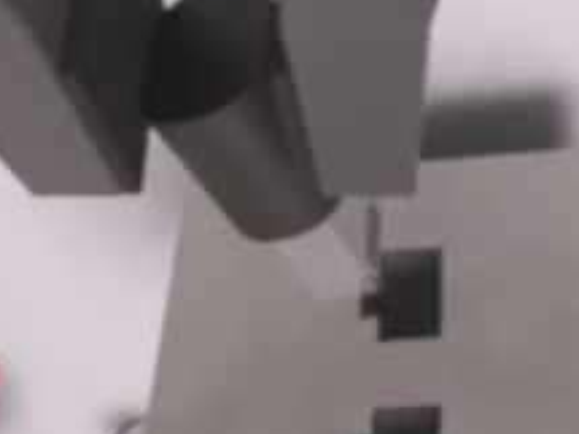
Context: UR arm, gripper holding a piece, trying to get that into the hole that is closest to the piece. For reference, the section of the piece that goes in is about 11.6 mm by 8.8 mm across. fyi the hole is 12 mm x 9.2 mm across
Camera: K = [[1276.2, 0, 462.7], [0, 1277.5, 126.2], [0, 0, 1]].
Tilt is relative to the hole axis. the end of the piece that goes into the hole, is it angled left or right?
right
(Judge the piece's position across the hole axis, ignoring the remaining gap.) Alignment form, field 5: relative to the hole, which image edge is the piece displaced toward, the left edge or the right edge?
Left edge
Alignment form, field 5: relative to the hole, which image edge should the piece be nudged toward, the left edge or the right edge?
Right edge
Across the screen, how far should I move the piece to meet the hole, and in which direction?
4.7 mm to the right
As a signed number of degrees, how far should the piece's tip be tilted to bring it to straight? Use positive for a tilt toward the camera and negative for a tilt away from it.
-4°
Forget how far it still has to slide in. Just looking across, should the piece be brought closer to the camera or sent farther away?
farther away
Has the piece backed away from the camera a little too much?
No
